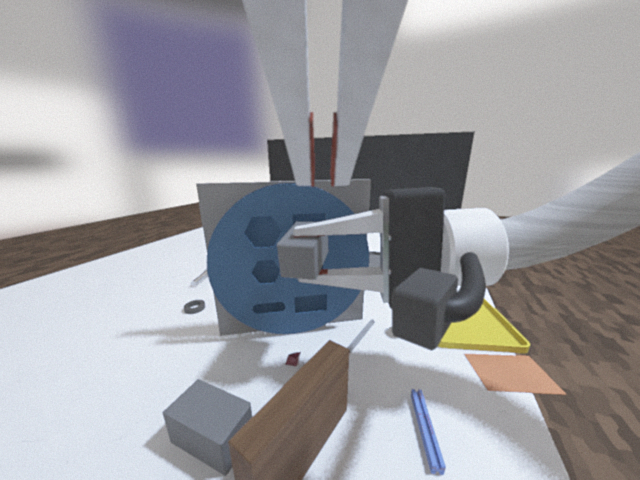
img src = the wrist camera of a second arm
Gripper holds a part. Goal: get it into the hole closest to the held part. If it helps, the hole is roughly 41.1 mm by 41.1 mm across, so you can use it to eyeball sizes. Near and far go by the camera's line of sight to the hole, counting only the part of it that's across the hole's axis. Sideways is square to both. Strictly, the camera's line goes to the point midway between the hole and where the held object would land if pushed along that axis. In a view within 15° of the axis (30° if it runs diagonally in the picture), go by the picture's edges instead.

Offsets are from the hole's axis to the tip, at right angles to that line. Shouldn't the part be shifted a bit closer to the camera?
Yes

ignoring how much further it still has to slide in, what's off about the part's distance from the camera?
it's too far

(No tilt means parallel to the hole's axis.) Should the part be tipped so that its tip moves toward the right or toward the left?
Its tip should move toward the left.

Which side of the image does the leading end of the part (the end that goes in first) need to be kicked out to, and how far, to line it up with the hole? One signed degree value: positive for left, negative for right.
23°
